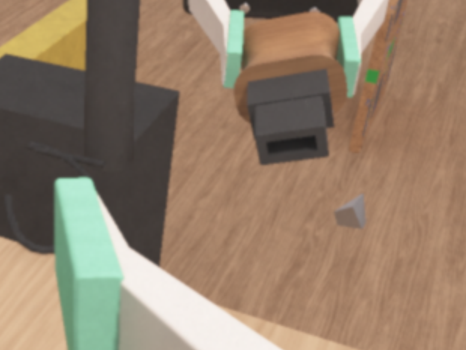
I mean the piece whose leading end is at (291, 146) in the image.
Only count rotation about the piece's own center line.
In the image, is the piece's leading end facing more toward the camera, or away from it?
Toward
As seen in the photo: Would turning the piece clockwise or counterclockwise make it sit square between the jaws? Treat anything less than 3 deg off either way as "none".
Clockwise
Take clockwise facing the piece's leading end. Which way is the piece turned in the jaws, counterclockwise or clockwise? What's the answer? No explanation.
Counterclockwise
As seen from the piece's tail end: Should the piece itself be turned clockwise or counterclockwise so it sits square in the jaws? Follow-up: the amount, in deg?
Counterclockwise, 16.1 deg
